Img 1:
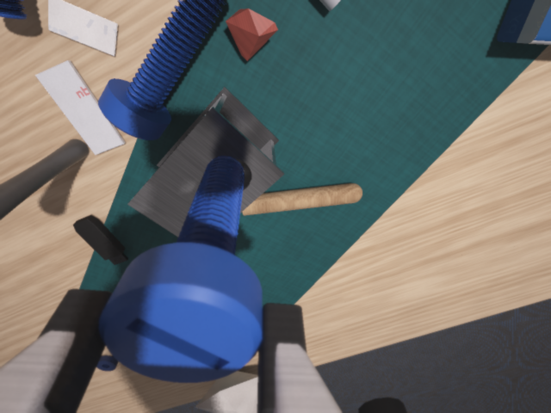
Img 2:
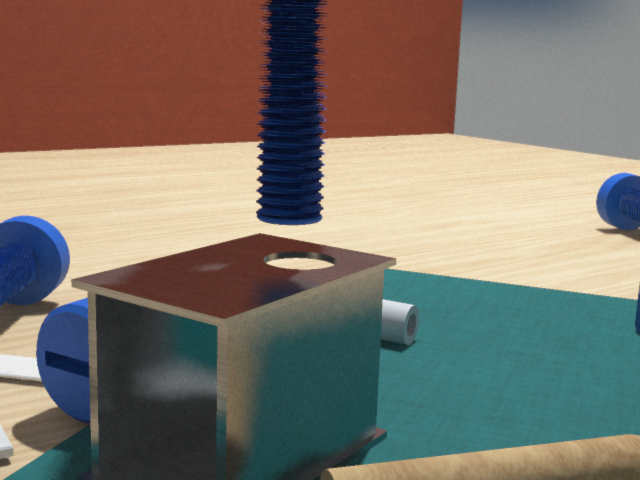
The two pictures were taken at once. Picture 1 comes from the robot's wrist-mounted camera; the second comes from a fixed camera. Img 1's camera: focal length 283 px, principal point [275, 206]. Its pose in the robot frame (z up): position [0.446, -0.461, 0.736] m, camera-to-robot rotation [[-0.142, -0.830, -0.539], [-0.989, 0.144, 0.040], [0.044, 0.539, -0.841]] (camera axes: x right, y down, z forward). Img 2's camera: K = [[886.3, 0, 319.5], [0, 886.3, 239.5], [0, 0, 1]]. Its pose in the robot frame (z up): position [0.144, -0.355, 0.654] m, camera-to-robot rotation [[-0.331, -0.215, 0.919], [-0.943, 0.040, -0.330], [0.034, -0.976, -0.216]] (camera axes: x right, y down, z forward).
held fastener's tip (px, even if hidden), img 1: [225, 173]
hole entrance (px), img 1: [232, 176]
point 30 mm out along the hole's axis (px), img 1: [227, 204]
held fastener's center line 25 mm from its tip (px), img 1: [219, 198]
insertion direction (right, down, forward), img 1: [-0.04, -0.54, 0.84]
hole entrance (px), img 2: [300, 260]
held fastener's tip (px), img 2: [289, 219]
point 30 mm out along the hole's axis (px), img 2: [303, 156]
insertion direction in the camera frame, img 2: [-0.03, 0.98, 0.22]
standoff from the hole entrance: 10.6 mm
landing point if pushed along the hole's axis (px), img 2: [288, 254]
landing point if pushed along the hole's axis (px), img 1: [227, 164]
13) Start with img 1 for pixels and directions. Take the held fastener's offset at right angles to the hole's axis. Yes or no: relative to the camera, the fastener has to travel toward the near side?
No
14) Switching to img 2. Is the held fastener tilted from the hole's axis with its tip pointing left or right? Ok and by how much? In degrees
0°
